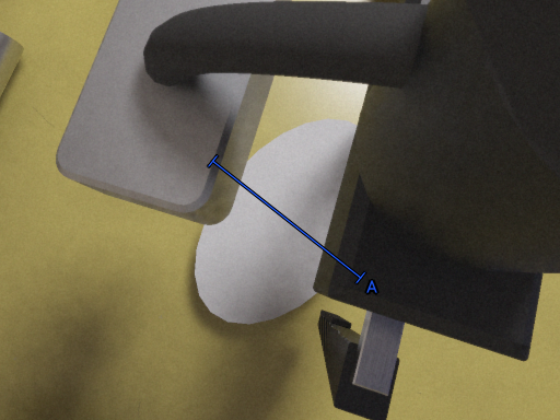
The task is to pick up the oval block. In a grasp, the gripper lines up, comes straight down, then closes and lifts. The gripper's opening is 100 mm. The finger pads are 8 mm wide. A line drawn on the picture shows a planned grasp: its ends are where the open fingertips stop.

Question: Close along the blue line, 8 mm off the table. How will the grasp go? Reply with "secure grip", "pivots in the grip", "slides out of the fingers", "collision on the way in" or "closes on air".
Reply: secure grip
